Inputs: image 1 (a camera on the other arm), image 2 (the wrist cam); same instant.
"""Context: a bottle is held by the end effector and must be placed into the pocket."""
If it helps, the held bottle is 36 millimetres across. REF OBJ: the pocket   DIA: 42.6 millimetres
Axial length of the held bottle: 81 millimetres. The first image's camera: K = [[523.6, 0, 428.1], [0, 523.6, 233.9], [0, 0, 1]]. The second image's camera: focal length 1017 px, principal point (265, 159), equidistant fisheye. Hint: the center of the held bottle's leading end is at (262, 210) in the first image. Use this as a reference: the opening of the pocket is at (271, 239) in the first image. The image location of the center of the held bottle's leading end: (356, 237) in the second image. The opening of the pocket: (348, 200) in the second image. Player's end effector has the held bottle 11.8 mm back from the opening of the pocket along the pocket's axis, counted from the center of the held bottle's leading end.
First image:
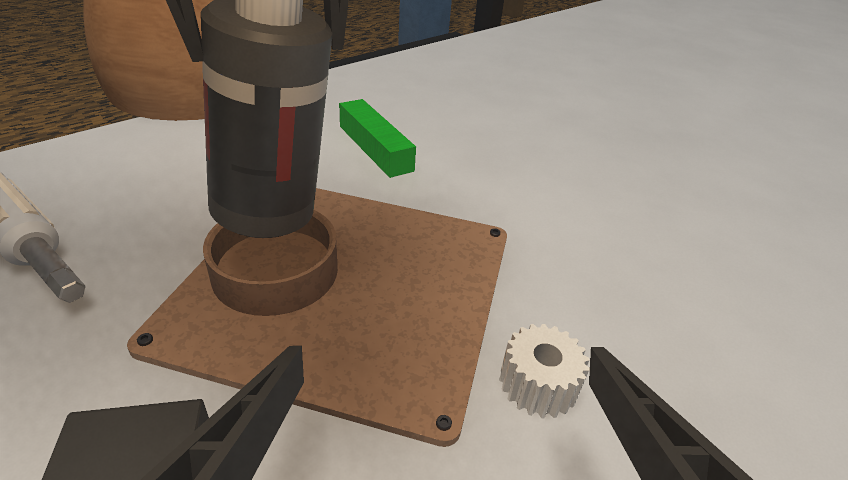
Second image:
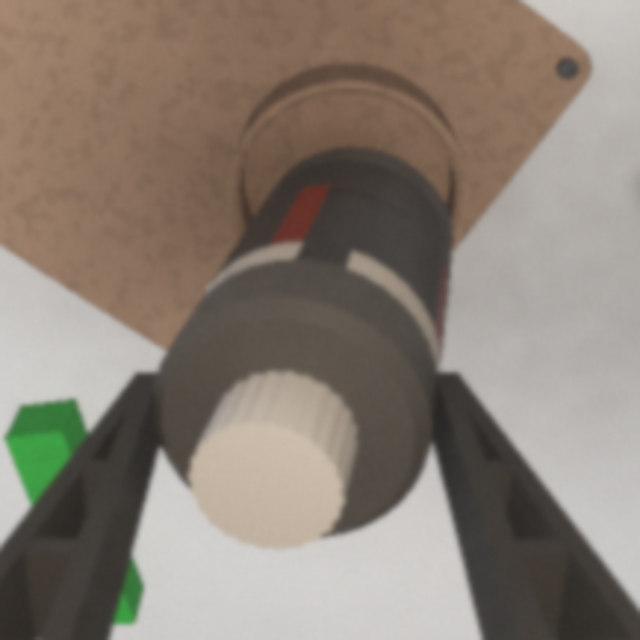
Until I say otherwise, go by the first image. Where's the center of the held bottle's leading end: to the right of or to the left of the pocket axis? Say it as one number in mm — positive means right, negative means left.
-2

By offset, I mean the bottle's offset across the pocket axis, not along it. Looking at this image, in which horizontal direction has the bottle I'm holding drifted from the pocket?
To the left.

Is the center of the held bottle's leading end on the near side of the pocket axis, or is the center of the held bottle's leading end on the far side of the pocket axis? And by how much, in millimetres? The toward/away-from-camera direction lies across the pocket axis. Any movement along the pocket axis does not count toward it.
Far side, 3 mm

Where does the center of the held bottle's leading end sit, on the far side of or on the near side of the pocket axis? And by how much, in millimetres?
Far side, 3 mm

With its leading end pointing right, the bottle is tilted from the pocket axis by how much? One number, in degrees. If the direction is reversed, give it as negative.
-8

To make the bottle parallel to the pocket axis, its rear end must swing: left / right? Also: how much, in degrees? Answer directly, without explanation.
Left, 8°
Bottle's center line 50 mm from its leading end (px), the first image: (266, 77)
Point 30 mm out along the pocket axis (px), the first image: (261, 170)
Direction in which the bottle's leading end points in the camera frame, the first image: [-0.22, 0.78, 0.59]
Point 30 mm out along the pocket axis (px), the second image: (349, 263)
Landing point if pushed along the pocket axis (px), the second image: (355, 213)
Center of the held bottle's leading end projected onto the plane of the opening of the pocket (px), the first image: (266, 235)
